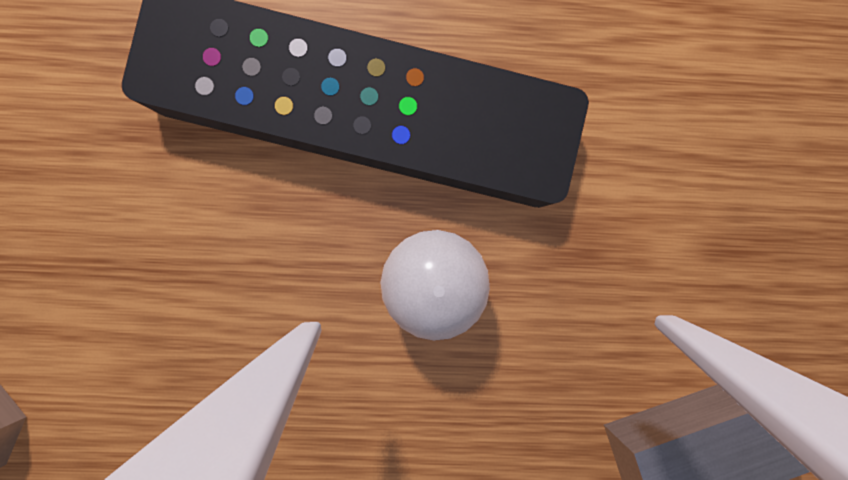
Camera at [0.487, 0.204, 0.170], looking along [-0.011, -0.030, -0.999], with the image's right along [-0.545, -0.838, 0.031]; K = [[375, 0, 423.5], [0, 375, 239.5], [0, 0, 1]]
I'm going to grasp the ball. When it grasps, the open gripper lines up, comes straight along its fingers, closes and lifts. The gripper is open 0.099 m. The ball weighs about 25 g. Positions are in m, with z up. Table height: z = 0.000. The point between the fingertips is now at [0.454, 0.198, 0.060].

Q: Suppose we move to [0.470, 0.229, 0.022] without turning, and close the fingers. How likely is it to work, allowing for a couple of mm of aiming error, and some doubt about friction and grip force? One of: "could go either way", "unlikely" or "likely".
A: unlikely

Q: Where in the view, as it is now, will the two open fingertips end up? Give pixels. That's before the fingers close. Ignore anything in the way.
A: [254, 316] and [506, 311]

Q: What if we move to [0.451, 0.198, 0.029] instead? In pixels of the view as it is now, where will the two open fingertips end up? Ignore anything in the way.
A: [345, 315] and [606, 311]

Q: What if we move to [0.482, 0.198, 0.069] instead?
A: [256, 248] and [620, 243]

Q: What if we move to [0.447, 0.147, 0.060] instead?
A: [482, 253] and [806, 249]

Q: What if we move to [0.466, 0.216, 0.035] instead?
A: [276, 313] and [550, 308]

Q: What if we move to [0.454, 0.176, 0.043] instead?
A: [387, 280] and [674, 276]

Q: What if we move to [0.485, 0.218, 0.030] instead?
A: [248, 269] and [515, 265]

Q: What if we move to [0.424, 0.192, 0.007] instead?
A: [399, 351] and [623, 346]
